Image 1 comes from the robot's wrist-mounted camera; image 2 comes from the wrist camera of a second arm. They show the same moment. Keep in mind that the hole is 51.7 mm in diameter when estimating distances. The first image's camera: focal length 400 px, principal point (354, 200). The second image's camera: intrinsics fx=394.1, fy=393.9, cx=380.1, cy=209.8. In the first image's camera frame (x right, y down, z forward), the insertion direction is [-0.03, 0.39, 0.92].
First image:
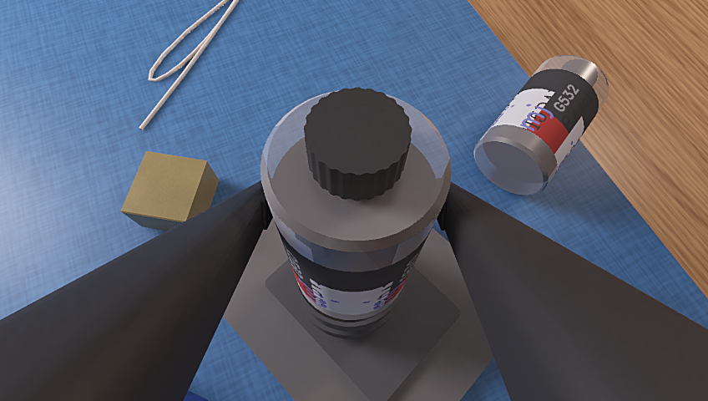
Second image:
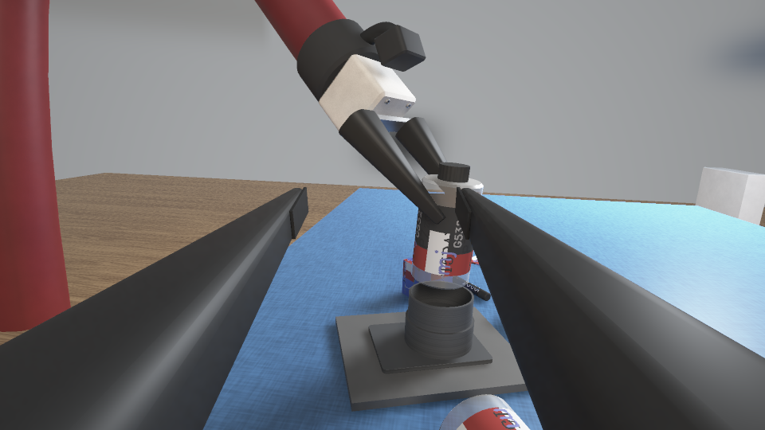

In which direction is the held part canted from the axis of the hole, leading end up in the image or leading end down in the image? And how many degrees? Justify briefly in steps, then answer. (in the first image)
Leading end at (351, 264)
50 mm back along its center line: (353, 216)
If it were straight, that would be at (353, 226)
The difference has a component of 10.0 px up in the image
At about 2.86 px/mm, that's 10.0 / 2.86 = 3.5 mm
Its top leans asin(3.5 / 50) = 4° that way, so its leading end points down in the image
Final answer: 4° down
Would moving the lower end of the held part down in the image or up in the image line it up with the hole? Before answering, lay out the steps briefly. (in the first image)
Leading end at (351, 264), hole at (349, 266)
Gap along the axis ≈ 13.8 mm
Pushed straight in, it lands at (350, 271)
Its miss has a component of 5.4 px down in the image
Scale that way ≈ 2.08 px/mm
Offset = 5.4 / 2.08 = 2.6 mm
Final answer: up
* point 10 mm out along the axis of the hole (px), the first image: (350, 260)
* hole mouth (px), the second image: (441, 293)
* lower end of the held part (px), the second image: (439, 277)
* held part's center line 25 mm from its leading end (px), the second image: (442, 250)
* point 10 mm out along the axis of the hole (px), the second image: (441, 282)
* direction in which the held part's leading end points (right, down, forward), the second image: [-0.09, 0.96, 0.26]
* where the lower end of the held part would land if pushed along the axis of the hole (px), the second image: (438, 292)
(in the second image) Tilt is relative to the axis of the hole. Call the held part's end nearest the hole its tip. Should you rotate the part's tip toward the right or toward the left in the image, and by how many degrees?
Toward the right, 4°
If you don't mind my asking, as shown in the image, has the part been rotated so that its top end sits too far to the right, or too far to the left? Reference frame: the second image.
Its top end sits 4° too far to the right.
